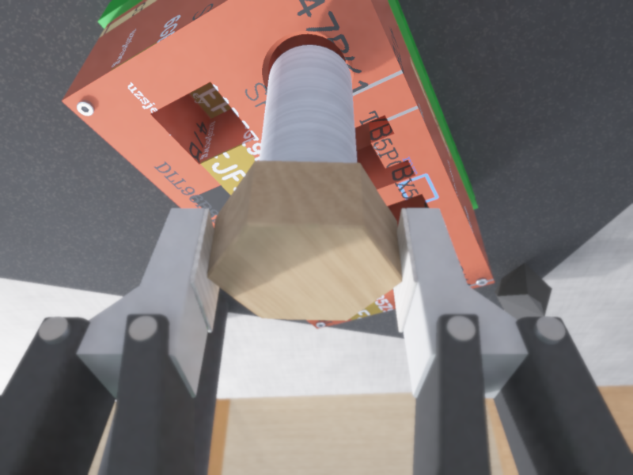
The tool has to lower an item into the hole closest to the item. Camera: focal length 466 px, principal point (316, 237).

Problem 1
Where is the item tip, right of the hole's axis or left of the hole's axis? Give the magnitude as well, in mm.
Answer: 1 mm right
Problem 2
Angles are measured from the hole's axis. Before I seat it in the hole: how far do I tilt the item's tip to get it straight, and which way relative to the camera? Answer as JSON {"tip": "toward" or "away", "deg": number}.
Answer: {"tip": "away", "deg": 2}
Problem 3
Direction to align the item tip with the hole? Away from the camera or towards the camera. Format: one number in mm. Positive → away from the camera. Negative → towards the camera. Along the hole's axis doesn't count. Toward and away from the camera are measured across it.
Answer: 2
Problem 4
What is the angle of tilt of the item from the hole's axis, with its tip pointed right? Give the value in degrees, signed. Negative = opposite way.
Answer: 0
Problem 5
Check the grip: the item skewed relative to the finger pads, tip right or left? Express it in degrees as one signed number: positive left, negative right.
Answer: 0
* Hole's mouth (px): (307, 75)
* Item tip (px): (310, 83)
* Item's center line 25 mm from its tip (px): (308, 138)
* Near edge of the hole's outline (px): (308, 37)
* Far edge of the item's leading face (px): (309, 117)
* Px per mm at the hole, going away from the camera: 2.8
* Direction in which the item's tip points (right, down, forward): [0.01, -0.79, 0.61]
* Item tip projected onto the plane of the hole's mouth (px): (310, 68)
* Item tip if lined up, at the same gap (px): (307, 90)
